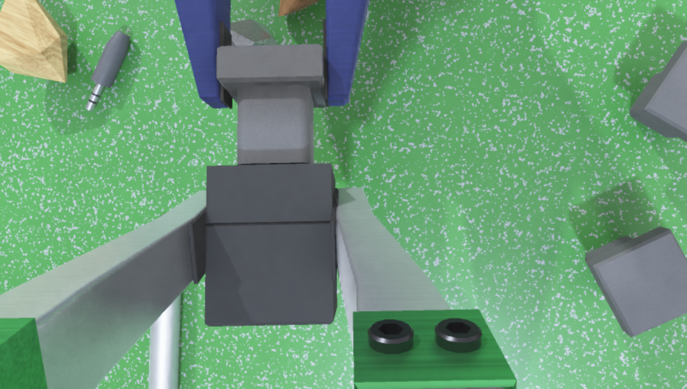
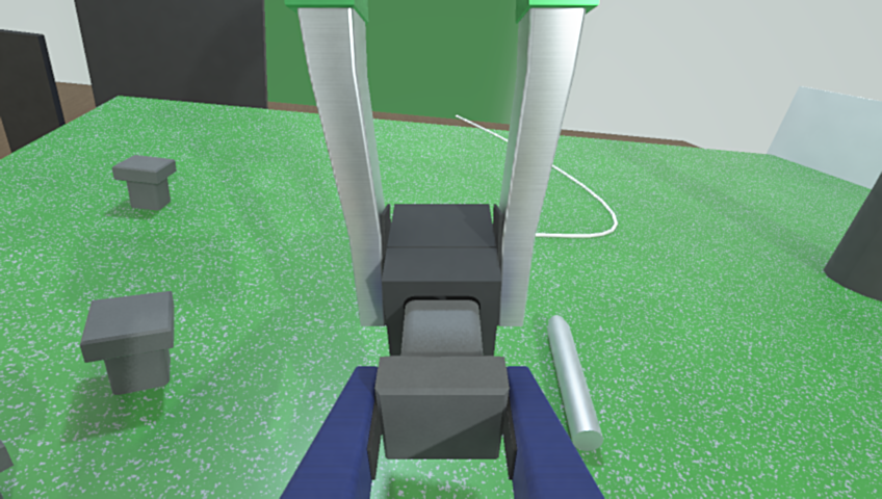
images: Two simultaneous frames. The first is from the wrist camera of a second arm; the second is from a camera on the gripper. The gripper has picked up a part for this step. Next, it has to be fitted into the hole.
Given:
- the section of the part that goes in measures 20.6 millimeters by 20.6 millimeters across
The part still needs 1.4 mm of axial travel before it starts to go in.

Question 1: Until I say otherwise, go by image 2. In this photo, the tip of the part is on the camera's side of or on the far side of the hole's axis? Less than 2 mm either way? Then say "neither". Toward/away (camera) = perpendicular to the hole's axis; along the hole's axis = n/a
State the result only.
neither

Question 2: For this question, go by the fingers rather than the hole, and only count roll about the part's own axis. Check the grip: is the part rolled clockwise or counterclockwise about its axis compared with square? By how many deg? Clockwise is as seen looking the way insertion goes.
0 deg

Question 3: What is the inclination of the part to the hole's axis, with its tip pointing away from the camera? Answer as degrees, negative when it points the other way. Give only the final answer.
0

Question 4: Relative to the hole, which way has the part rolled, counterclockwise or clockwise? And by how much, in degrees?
0 deg
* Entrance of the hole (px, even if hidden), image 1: (277, 173)
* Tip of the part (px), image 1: (277, 168)
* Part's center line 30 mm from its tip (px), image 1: (277, 70)
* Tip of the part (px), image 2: (442, 326)
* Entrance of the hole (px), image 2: (441, 323)
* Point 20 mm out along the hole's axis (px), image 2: (441, 380)
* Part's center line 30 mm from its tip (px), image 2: (442, 419)
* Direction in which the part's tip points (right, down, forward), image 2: [0.00, -0.59, 0.80]
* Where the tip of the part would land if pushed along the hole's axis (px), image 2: (442, 322)
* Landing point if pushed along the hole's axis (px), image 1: (277, 173)
